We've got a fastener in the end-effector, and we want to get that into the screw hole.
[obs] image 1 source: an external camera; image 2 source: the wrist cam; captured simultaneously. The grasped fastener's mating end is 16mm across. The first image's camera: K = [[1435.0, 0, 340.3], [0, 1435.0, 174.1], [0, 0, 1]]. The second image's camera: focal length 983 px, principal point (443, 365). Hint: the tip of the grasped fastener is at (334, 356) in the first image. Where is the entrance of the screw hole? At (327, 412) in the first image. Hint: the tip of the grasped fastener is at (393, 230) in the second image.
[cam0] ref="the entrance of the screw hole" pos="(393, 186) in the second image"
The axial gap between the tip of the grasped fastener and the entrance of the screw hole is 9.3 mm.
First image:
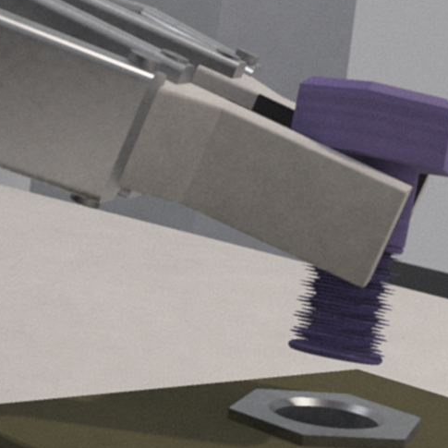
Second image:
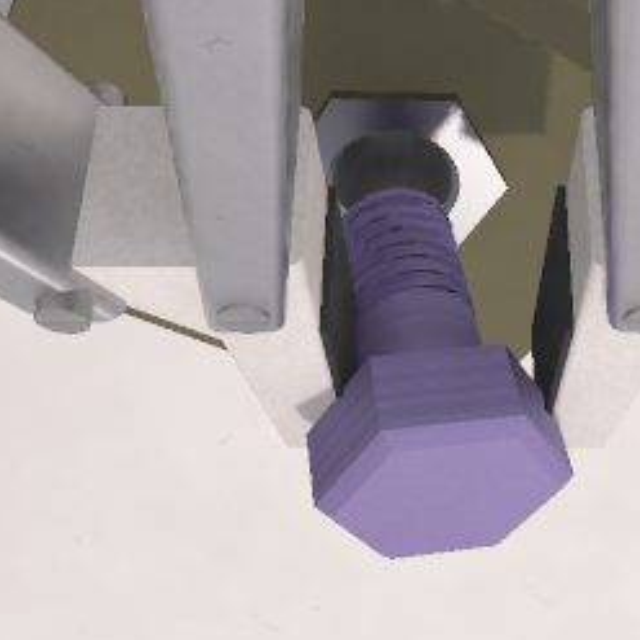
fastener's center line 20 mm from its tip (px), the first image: (358, 232)
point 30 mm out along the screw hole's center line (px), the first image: (351, 227)
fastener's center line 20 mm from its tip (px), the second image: (416, 342)
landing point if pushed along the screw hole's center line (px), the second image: (392, 186)
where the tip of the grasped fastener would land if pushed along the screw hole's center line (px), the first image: (327, 413)
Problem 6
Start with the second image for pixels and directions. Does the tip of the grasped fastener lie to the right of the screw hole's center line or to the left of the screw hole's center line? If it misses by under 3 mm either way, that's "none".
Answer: none
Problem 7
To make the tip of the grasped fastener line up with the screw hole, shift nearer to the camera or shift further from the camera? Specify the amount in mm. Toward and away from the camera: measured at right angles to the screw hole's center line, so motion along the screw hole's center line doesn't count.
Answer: 0.0 mm
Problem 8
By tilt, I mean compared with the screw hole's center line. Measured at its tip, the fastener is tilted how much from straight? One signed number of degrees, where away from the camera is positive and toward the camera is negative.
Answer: -2°
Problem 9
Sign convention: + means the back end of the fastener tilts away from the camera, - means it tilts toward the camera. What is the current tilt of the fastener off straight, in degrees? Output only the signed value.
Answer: +2
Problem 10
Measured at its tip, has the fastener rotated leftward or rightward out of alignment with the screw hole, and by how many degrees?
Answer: Leftward, 7°
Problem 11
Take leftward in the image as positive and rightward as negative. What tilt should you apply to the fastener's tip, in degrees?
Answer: -7°
